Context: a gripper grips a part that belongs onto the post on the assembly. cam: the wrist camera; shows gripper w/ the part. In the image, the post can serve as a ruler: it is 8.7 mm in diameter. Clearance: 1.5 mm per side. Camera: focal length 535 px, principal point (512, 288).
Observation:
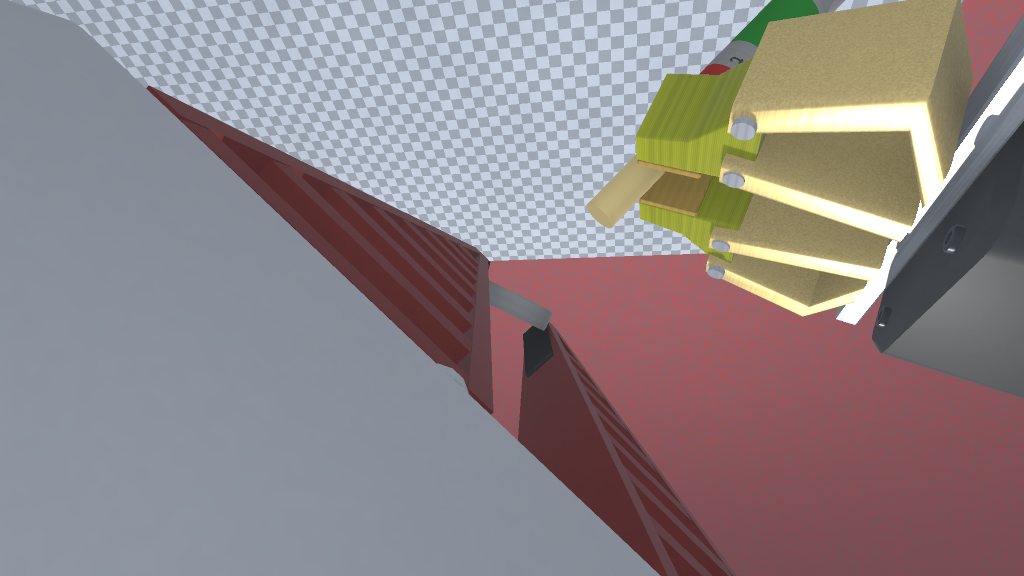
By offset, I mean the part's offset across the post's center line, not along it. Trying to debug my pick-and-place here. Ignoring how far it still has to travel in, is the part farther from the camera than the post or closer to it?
Farther
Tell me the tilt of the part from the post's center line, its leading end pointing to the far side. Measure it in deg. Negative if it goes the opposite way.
-4
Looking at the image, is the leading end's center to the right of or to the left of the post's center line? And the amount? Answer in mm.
1.6 mm left
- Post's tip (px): (599, 216)
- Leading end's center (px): (514, 294)
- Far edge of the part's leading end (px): (513, 295)
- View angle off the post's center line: 72°
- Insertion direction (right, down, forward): [0.69, -0.71, 0.11]
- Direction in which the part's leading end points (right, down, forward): [0.44, -0.90, 0.04]
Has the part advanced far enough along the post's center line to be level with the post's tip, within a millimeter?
No
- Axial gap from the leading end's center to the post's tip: 28.9 mm
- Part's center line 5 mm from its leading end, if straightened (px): (501, 308)
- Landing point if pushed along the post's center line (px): (590, 216)
